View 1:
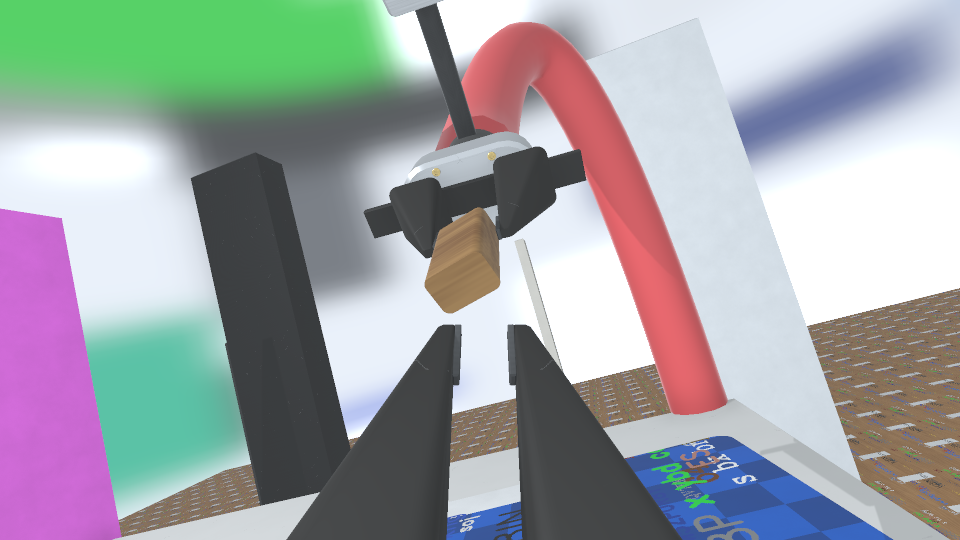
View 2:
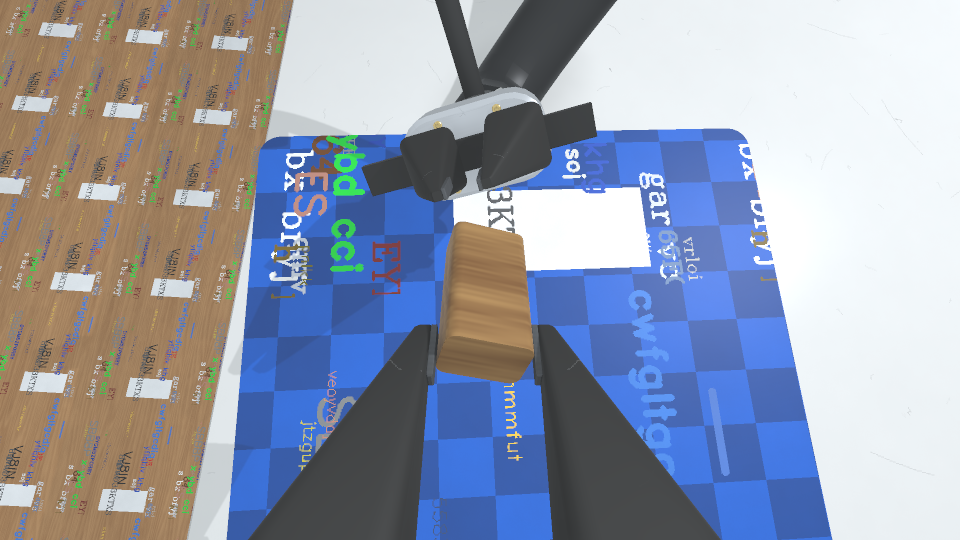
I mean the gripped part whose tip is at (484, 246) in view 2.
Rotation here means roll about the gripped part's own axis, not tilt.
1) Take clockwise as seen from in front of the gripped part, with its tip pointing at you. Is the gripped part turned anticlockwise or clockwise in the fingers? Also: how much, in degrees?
anticlockwise, 17 deg

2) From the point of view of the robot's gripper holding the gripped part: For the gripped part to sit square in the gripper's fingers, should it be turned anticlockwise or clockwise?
anticlockwise
